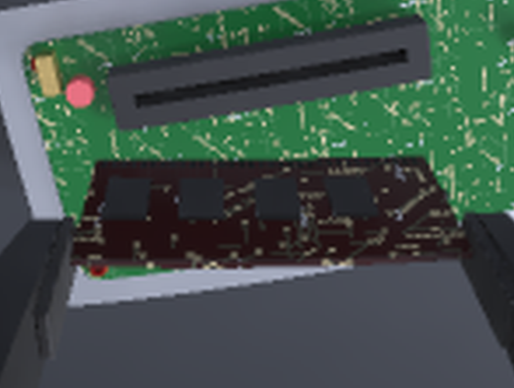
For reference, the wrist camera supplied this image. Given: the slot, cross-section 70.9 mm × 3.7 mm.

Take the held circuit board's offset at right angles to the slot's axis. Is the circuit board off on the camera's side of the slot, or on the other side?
the other side

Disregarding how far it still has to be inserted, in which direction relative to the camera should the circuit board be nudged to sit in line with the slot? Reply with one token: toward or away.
toward

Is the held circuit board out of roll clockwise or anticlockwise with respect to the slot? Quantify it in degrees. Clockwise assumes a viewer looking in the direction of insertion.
10.1 degrees clockwise

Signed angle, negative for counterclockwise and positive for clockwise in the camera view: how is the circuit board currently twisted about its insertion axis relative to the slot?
10.1°

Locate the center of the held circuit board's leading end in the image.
(262, 161)

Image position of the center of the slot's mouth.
(271, 79)

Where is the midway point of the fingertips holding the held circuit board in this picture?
(271, 239)

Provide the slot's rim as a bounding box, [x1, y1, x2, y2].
[133, 48, 408, 108]

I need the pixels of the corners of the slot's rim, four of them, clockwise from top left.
(133, 94), (407, 48), (408, 61), (136, 108)

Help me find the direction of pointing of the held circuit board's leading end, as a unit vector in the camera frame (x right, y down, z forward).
[0.00, -0.29, 0.96]

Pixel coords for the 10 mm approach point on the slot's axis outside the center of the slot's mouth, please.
(274, 94)

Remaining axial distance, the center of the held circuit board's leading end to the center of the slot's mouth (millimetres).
40.5 mm

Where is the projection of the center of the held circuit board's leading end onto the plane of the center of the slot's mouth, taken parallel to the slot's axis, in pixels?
(252, 88)
